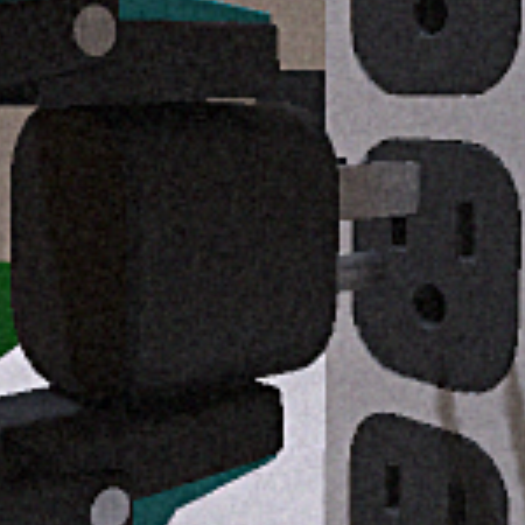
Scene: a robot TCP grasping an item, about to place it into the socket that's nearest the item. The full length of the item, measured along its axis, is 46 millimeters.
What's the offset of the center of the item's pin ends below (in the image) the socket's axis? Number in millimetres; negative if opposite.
-6
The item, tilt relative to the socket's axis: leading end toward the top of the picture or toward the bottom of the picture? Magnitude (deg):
Down, 1°
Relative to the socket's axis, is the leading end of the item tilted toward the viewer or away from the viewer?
Away
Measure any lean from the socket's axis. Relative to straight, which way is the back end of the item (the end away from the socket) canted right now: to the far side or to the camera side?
Camera side
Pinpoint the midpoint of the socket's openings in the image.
[429, 264]
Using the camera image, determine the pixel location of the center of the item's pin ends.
[377, 223]
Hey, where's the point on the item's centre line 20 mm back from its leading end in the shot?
[258, 235]
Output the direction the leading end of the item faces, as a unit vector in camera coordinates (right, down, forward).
[0.77, 0.02, 0.63]
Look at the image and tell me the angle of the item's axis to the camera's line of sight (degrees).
44°
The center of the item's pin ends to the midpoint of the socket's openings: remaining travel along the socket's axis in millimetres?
10 mm
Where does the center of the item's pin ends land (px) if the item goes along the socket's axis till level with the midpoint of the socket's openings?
[430, 216]
